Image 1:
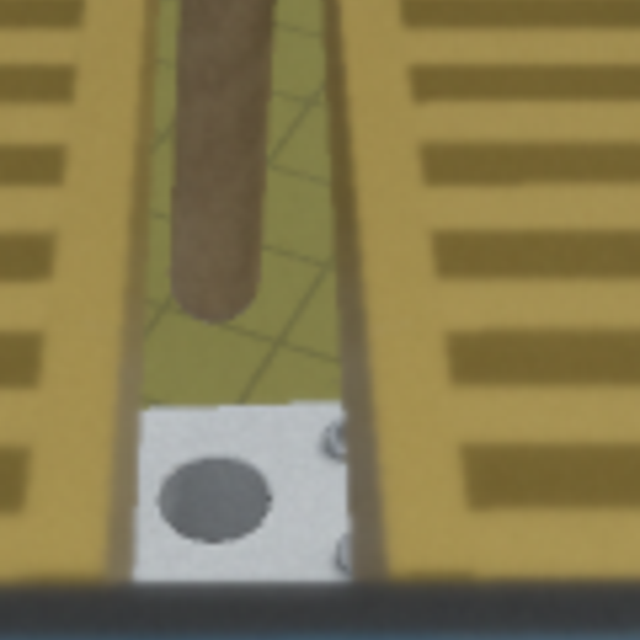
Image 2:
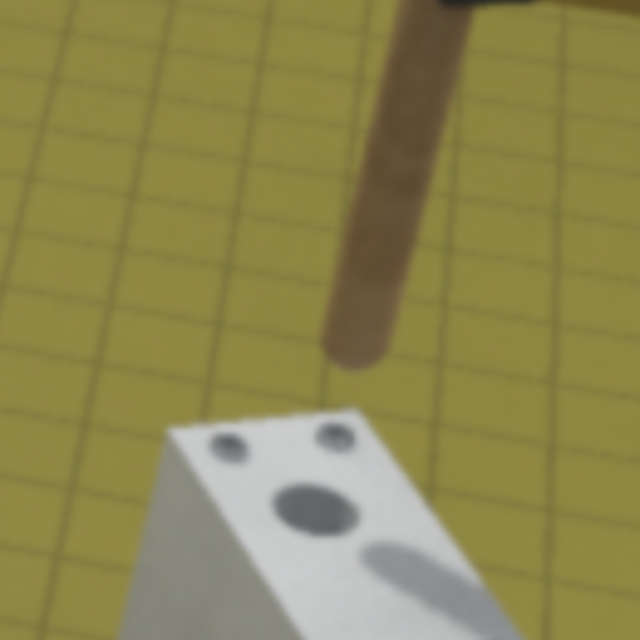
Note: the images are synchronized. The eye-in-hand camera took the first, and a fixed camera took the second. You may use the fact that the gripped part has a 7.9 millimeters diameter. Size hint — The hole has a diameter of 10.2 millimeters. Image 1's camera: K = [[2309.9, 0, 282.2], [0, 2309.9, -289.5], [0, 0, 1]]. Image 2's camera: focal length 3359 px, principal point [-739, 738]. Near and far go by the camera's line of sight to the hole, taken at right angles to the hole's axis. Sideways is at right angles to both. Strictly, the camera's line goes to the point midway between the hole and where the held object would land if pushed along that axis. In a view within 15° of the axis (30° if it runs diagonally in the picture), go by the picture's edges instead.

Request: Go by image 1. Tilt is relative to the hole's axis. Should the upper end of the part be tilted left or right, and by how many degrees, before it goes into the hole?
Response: Left, 2 degrees
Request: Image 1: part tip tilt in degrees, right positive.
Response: -2
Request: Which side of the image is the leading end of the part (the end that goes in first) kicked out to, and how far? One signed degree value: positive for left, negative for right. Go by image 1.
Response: 2°
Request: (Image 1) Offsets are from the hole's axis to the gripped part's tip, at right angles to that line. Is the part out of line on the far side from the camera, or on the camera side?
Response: On the far side from the camera, 1.0 mm.
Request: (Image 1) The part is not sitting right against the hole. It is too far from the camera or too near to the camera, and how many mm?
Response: Too far from the camera, by 1.0 mm.
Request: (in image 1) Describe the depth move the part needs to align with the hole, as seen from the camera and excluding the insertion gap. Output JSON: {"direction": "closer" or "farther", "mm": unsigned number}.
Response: {"direction": "closer", "mm": 1.0}
